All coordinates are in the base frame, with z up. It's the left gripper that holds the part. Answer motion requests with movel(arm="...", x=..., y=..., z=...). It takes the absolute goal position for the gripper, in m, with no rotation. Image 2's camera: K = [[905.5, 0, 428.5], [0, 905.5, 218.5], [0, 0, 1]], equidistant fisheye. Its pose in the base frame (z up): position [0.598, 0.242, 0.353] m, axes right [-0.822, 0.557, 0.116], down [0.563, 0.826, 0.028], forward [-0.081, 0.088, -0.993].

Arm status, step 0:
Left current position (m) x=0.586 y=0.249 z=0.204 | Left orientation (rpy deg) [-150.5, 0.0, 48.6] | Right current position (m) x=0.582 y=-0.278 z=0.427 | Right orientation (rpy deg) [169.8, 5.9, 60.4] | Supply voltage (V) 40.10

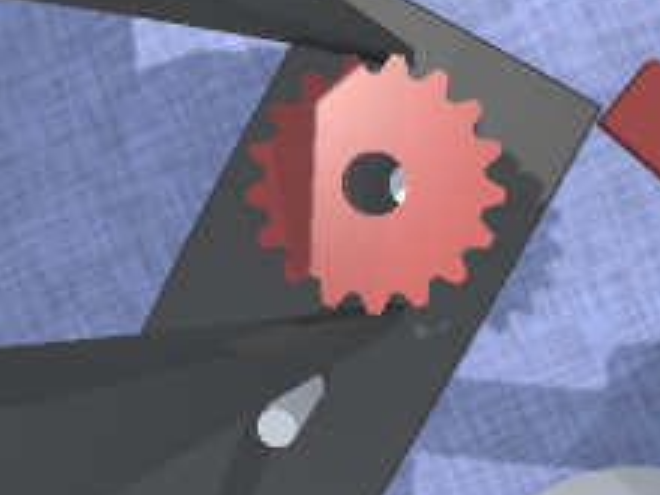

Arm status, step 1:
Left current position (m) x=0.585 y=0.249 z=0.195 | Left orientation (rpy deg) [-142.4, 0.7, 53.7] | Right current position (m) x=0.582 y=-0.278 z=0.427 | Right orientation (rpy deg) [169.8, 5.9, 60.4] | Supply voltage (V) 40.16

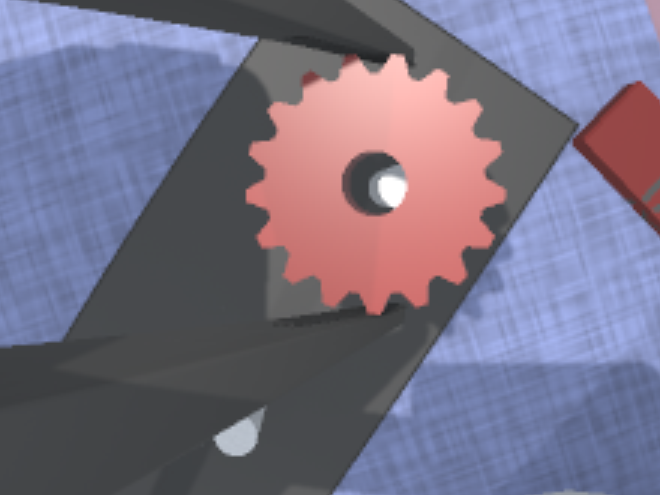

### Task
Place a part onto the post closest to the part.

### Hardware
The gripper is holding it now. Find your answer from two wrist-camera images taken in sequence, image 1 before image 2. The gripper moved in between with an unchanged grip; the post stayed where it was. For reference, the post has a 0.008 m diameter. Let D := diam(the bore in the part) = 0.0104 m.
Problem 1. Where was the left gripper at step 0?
x=0.586 y=0.249 z=0.204
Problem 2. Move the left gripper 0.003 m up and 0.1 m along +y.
movel(arm="left", x=0.585, y=0.349, z=0.198)
